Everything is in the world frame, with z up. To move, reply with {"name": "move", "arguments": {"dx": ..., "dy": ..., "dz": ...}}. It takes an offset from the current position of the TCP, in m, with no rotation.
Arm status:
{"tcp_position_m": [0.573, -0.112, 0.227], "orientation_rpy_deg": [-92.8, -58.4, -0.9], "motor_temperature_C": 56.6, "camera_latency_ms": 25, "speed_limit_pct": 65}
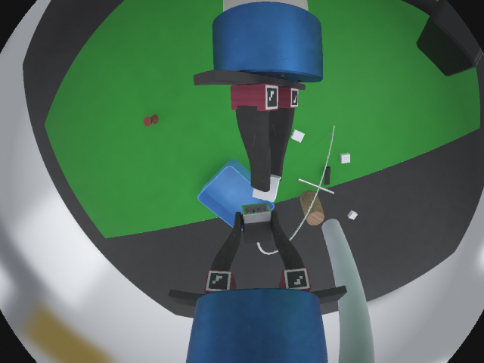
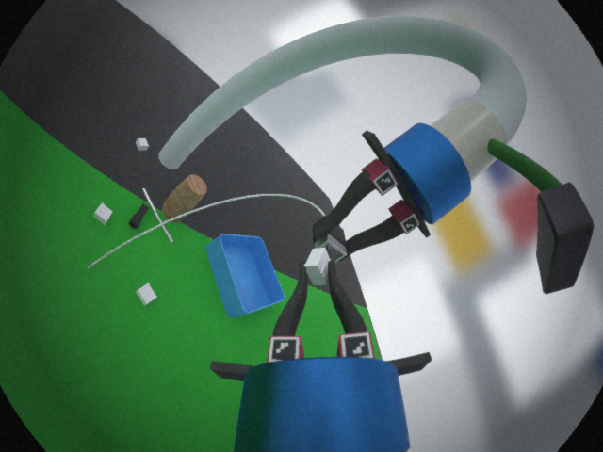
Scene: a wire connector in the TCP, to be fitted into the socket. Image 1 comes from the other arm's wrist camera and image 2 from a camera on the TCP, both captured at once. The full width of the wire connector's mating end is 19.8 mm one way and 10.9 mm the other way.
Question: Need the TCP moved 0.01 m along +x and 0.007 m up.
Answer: {"name": "move", "arguments": {"dx": 0.010, "dy": 0.000, "dz": 0.007}}

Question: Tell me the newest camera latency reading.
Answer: 25 ms
